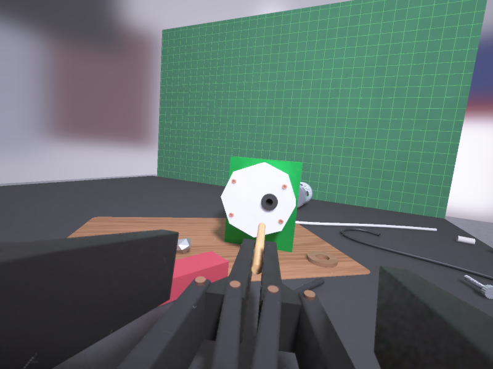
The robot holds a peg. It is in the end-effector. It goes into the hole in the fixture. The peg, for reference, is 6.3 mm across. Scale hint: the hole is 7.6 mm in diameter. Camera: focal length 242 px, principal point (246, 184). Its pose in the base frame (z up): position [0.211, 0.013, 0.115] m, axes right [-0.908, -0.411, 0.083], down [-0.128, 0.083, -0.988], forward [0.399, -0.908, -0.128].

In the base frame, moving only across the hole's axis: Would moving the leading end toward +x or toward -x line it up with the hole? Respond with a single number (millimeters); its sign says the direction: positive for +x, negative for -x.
-0.4

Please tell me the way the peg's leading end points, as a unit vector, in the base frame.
[0.32, -0.94, 0.08]

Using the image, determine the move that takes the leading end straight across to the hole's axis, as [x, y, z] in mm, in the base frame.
[-0.4, -0.1, 12.8]

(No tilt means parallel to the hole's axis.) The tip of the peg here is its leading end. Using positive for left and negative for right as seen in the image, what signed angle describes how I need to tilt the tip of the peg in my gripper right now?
-5°

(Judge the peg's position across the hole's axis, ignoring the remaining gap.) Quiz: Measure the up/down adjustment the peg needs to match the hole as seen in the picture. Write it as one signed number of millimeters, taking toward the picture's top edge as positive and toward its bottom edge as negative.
+12.7 mm

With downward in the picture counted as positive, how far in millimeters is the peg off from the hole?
+12.7 mm

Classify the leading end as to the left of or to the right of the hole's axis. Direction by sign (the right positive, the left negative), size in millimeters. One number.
-1.5

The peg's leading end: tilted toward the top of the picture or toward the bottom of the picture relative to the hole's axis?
up
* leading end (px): (261, 226)
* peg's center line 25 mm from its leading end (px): (260, 237)
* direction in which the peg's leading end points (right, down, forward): [0.11, -0.20, 0.98]
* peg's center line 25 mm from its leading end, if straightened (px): (257, 235)
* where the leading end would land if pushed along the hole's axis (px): (267, 214)
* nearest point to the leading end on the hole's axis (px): (263, 211)
